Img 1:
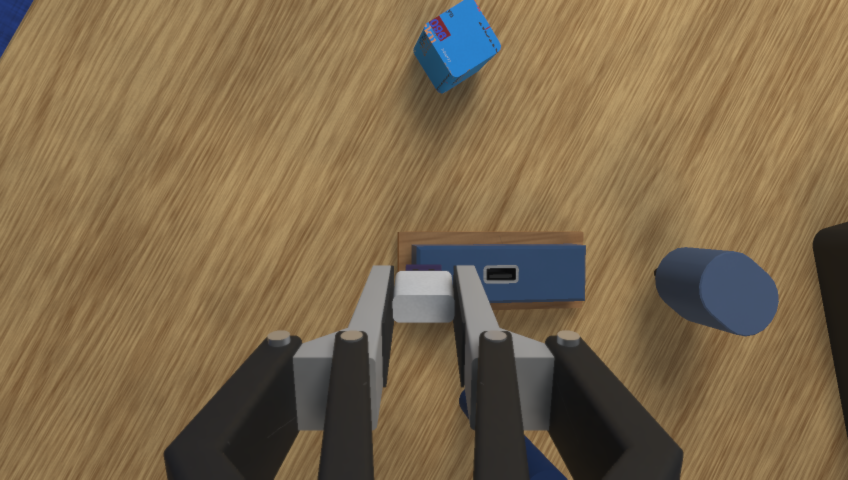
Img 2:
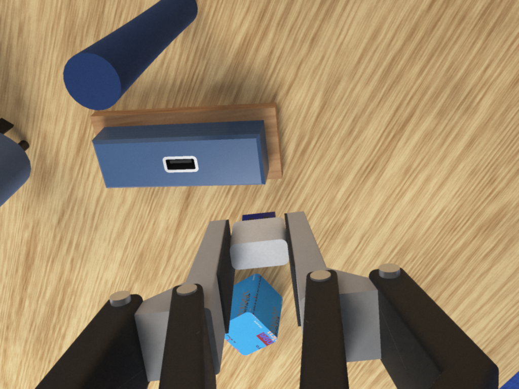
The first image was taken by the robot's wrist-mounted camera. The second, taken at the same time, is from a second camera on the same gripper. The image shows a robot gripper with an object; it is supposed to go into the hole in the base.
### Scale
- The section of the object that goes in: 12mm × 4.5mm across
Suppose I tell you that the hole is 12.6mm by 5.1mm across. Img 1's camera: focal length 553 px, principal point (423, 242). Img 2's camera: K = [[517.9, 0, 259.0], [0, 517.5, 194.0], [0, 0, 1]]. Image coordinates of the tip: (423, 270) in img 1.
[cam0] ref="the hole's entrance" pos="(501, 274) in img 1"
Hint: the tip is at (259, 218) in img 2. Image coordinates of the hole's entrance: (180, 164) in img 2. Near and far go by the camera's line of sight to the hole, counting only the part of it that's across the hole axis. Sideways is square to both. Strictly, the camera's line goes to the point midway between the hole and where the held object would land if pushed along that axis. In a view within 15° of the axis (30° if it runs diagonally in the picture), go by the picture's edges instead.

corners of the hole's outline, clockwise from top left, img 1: (486, 268), (515, 267), (515, 280), (486, 280)
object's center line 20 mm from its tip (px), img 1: (423, 292)
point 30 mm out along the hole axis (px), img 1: (526, 282)
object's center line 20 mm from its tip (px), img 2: (259, 239)
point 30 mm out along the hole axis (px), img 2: (159, 202)
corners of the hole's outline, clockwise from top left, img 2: (165, 159), (193, 158), (195, 169), (167, 170)
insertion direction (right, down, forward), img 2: [0.14, -0.52, 0.84]
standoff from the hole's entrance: 34.0 mm
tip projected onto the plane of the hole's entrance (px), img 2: (270, 173)
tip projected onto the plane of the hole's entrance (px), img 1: (409, 262)
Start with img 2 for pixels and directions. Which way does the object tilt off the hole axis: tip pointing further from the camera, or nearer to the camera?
further
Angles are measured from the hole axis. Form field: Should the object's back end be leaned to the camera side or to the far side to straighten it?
The back end should be leaned 17° to the far side.
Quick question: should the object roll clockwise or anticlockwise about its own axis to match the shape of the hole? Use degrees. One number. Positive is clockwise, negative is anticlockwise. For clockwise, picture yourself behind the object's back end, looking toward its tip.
1
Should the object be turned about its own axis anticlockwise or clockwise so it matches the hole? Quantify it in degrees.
1 degree clockwise
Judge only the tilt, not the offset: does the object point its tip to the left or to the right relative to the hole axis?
left
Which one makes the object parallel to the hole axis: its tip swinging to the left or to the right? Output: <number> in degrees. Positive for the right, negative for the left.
2
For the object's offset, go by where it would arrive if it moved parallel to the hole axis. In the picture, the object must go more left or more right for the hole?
More left
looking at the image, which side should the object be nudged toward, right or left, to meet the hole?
left
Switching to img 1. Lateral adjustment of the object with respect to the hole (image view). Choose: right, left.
Right
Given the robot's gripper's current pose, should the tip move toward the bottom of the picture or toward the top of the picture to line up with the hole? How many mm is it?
5.5 mm down
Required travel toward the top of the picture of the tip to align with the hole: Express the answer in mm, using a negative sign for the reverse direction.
-5.5
